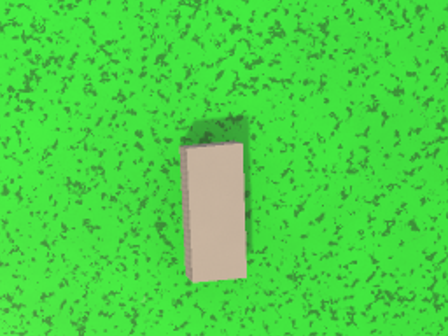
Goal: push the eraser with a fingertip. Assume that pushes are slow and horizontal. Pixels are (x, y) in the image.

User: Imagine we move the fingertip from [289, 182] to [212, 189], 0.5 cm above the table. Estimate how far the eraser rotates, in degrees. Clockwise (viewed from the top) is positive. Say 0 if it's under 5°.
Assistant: -30
